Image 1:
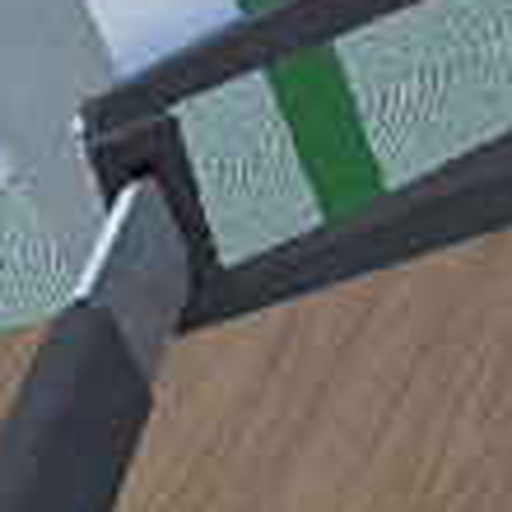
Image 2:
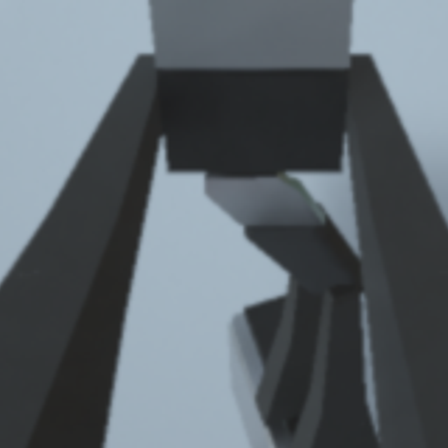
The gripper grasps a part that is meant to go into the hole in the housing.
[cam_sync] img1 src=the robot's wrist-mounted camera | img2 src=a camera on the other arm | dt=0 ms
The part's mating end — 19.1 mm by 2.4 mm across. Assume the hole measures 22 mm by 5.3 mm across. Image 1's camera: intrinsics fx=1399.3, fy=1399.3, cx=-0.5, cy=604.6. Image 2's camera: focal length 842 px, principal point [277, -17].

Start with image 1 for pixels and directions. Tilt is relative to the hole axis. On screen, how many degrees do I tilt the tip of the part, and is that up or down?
20.9°, down

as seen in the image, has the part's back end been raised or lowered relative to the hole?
it's been lowered.

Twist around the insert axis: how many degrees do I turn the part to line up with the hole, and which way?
4.9°, clockwise

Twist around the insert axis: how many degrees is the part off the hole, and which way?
4.9°, counterclockwise

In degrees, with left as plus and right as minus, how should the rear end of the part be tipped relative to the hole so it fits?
-19.4°

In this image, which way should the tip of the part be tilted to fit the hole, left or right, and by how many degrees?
Left, 19.4 degrees

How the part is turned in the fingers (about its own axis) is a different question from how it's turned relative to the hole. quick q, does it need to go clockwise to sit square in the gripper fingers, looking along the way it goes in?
yes

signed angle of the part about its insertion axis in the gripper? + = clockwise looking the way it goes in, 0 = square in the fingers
-28.3°

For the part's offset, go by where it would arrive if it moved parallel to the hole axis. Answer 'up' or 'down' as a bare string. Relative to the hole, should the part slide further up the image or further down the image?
down

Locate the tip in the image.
[168, 216]

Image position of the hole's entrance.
[163, 227]

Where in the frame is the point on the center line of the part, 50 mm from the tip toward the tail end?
[81, 414]

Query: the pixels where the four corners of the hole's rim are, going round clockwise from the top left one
[125, 166], [158, 153], [199, 286], [168, 297]

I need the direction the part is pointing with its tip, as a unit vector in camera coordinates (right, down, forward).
[0.30, -0.70, 0.65]

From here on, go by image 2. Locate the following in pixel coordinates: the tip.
[240, 175]

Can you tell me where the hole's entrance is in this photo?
[255, 145]

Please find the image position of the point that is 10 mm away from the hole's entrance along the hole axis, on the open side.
[256, 183]

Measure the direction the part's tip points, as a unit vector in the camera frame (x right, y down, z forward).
[-0.22, -0.47, -0.86]

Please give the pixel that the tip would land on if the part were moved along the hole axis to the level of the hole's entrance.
[239, 148]

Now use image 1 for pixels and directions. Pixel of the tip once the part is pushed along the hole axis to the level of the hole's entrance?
[161, 208]
